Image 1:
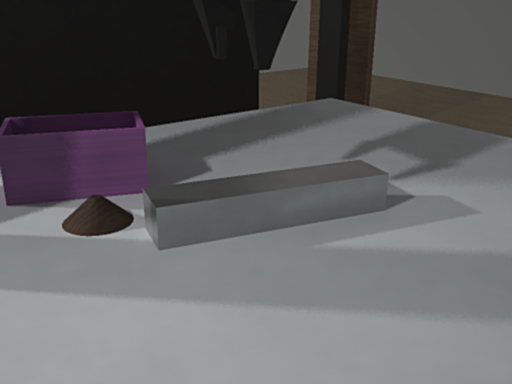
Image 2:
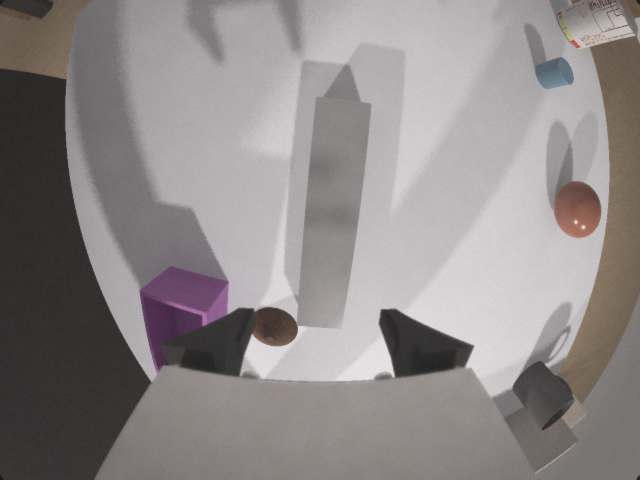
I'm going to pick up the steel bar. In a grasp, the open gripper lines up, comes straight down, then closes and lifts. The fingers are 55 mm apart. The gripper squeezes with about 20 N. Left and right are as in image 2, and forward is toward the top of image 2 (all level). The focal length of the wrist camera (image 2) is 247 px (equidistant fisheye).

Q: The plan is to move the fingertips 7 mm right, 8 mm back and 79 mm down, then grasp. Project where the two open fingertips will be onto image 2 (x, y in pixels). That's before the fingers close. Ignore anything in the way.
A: (290, 264) and (364, 264)

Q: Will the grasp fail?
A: Yes.
